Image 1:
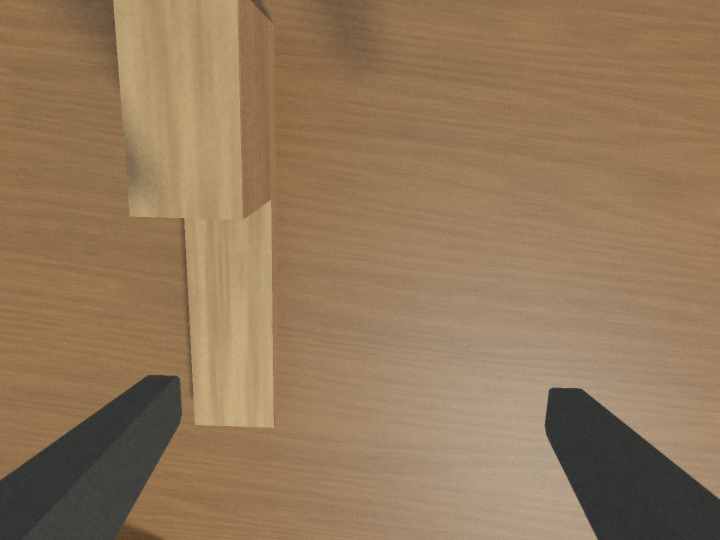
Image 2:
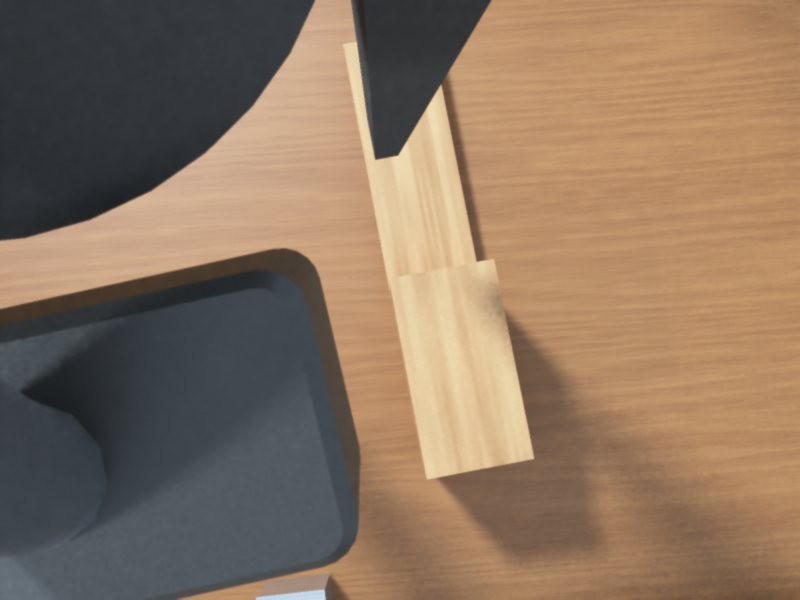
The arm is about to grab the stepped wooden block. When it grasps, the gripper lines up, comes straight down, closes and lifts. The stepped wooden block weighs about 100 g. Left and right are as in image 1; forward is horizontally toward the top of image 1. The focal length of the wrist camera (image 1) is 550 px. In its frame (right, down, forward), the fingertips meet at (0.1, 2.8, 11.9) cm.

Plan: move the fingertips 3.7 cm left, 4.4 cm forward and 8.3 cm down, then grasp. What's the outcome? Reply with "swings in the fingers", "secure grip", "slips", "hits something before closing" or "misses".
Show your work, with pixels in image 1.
Open fingertips: (143, 163) and (373, 169)
Their height above the table: 3.3 cm
Way in: clear.
The fingers overlap it by 2.8 cm from their tips.
Width at the pads: 3.3 cm
Once gripped, the pads press on it head-on.
Weight: about 100 g
Center of mass: (216, 165), 0.1 cm horizontally from the middle of where it's gripped
The pads can hold that.
Answer: secure grip
